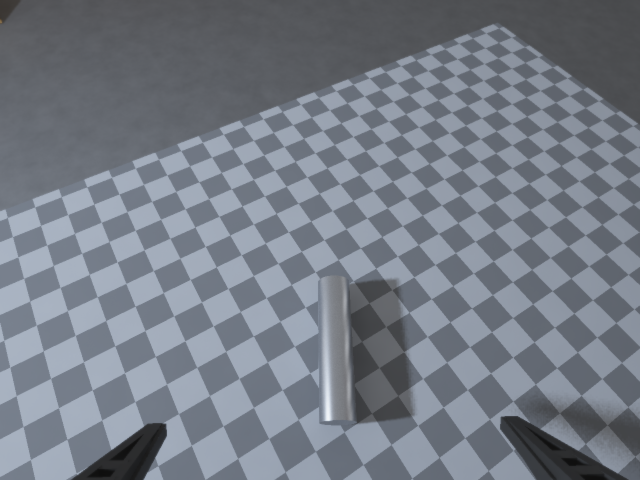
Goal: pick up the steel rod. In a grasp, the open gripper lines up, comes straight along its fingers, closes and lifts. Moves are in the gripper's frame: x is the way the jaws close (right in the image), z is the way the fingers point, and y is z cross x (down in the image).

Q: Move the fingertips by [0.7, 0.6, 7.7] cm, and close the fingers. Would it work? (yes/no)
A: yes

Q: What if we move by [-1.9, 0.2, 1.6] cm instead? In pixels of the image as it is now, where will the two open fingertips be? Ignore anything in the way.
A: [129, 409] and [429, 404]

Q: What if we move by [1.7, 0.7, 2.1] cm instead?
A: [232, 411] and [516, 406]

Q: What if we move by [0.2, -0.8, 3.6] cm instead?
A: [199, 356] and [465, 353]

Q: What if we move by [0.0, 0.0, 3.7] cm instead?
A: [196, 374] and [458, 370]

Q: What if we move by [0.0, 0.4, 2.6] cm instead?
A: [189, 397] and [468, 392]

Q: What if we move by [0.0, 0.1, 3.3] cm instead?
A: [194, 381] and [462, 377]

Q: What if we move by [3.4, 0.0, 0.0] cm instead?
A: [272, 427] and [599, 420]
